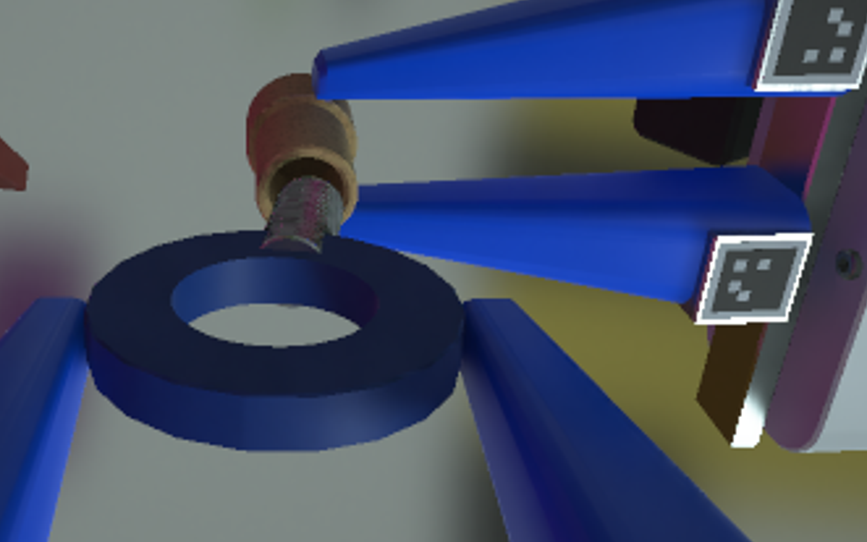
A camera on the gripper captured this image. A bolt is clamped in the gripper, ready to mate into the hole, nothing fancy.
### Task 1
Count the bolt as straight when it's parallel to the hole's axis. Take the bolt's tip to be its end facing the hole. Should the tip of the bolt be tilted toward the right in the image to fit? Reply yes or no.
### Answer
no
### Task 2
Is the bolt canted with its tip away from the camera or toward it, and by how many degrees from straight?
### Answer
Tip away from the camera, 7.7°
